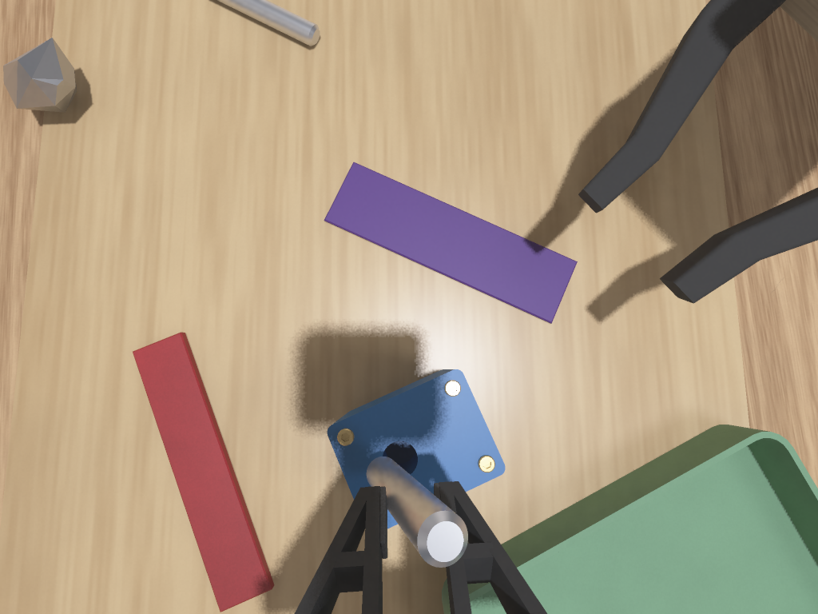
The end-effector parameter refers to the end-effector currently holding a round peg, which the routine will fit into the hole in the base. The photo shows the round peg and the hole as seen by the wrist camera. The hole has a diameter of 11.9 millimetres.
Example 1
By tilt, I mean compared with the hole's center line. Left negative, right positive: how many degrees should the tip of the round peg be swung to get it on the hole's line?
13°
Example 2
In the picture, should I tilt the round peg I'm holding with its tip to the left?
No
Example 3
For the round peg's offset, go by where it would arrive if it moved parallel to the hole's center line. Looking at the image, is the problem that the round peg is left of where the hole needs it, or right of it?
It's left of it.
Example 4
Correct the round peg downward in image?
No
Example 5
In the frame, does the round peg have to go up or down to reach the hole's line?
It has to go up in the frame.
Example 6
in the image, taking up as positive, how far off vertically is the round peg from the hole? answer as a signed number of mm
-2.2 mm
